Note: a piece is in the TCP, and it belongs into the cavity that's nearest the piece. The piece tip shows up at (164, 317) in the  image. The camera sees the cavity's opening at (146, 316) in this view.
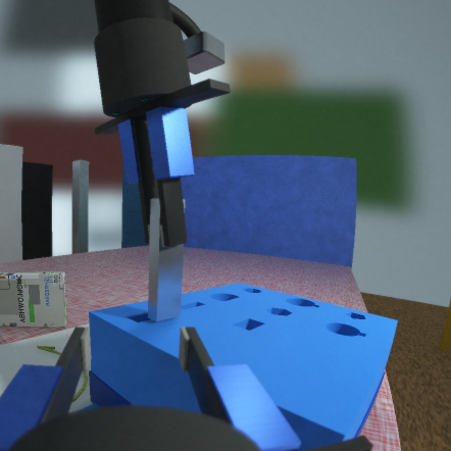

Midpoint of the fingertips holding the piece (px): (166, 243)
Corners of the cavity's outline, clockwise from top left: (126, 316), (153, 310), (165, 315), (138, 322)
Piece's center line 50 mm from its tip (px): (166, 252)
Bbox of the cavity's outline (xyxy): [126, 310, 165, 322]
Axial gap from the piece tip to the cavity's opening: 1.9 mm
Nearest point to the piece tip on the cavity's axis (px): (146, 313)
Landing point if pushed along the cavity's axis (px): (164, 320)
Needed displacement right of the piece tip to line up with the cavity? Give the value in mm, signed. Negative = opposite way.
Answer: -14.1
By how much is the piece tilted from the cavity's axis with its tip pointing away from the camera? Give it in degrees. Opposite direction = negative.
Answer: 0
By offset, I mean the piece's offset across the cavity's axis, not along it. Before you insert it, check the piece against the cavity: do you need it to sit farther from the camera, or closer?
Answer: Farther
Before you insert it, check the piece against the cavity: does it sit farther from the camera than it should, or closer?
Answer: Closer
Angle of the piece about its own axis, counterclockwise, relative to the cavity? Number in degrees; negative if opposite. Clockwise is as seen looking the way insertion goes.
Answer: -3
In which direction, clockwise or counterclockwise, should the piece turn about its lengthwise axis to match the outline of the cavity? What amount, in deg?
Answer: Counterclockwise, 3°
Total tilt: 0°
